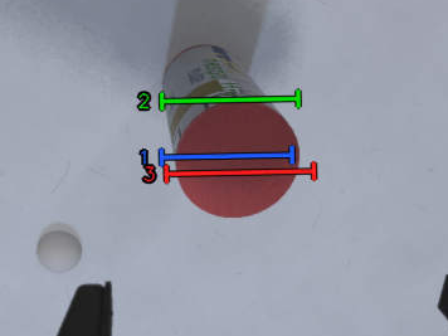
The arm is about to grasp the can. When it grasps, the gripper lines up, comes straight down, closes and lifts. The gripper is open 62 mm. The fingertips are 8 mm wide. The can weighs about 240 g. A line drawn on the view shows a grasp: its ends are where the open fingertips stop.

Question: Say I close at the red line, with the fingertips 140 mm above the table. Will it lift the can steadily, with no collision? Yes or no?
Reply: No
